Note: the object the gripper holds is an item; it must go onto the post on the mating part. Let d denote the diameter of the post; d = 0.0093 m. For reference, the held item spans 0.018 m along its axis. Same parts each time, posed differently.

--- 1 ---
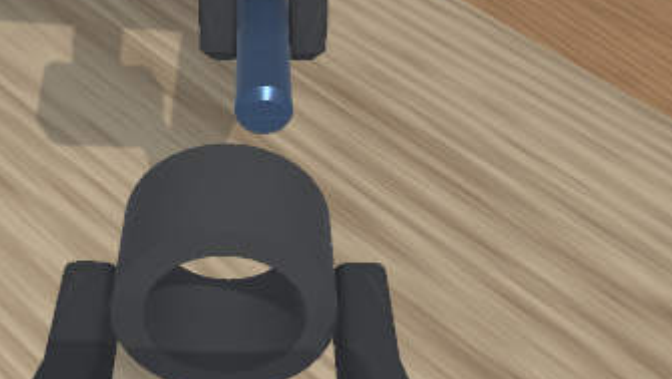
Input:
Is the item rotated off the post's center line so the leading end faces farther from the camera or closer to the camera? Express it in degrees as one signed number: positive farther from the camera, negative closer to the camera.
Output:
0.0
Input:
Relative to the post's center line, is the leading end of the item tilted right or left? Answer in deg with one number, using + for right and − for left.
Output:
0.0
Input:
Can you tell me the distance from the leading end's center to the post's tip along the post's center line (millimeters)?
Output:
23.2 mm

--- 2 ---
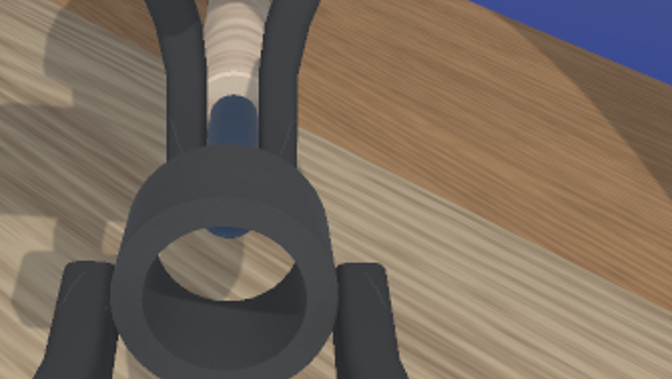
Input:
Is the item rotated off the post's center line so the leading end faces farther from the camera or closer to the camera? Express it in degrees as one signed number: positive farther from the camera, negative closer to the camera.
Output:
0.0
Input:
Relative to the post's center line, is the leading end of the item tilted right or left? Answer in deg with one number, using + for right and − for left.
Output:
0.0
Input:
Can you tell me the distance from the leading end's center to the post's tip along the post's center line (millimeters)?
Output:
7.5 mm

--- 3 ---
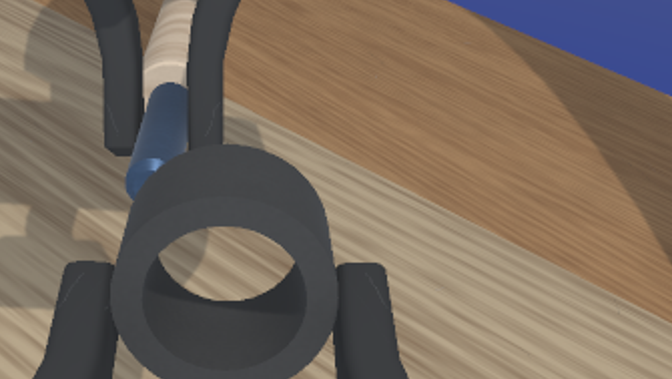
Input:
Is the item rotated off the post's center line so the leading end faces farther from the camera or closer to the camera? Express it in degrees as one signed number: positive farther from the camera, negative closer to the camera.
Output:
0.0
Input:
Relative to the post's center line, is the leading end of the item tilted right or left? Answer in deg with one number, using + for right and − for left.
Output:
0.0
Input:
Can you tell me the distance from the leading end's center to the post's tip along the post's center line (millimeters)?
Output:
25.8 mm

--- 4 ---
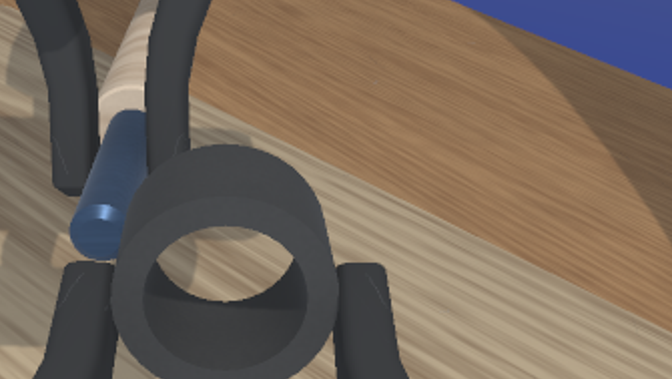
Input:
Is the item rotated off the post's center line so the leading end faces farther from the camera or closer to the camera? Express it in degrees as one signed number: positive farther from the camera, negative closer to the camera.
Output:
0.4
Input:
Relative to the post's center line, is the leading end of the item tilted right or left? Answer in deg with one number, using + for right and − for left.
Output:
-1.6
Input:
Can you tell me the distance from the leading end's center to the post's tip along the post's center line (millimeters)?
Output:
1.7 mm

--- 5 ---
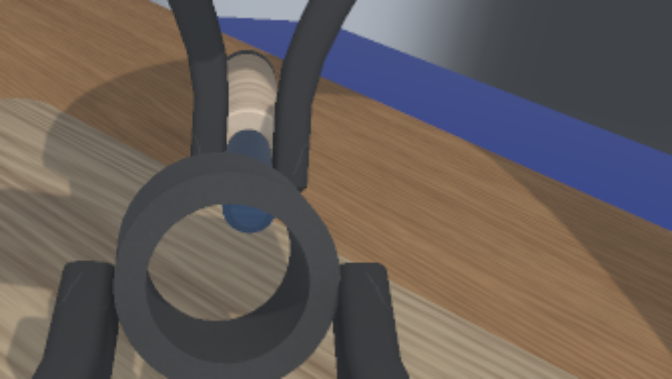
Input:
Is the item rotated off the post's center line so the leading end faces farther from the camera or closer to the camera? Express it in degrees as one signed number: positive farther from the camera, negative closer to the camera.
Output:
4.9
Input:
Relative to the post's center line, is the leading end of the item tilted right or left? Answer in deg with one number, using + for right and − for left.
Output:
-5.4
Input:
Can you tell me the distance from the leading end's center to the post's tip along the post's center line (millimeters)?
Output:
22.8 mm

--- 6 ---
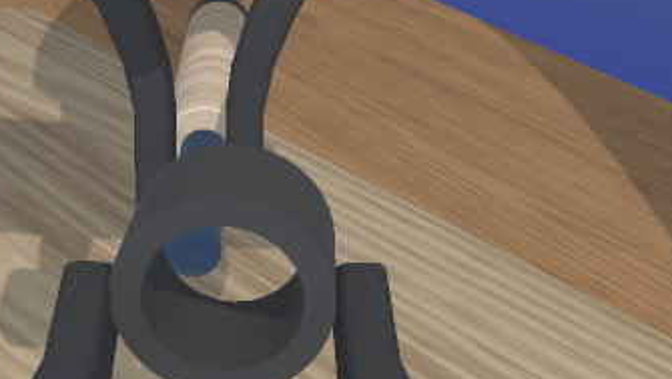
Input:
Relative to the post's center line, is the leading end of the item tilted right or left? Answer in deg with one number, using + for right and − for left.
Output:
3.7
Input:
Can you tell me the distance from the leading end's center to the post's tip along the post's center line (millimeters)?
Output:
8.6 mm

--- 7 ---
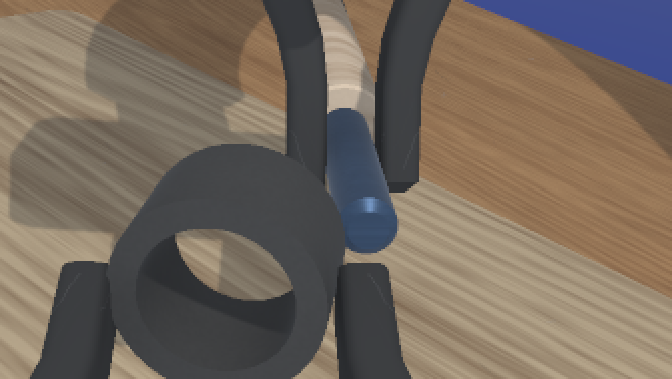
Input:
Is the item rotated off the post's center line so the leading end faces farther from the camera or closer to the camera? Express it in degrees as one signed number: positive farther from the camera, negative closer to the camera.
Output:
-0.7
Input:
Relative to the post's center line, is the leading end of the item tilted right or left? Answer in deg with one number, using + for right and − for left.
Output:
12.0
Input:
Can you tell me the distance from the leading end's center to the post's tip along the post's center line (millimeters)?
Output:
4.1 mm

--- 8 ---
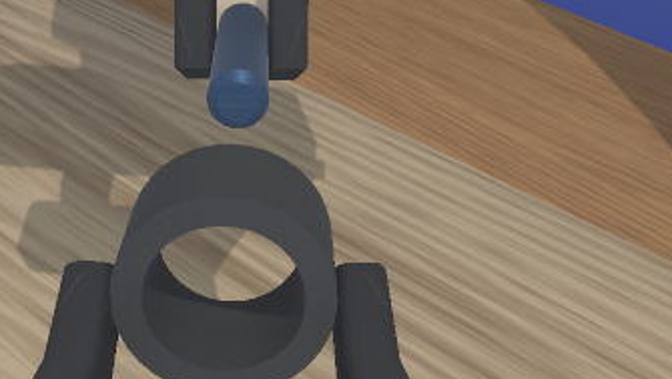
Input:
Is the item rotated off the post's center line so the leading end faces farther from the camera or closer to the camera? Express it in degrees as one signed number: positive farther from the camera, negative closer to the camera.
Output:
-0.1
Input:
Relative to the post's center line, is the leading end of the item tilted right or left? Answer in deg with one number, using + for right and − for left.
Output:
1.2
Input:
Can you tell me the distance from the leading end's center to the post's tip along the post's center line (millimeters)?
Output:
10.7 mm
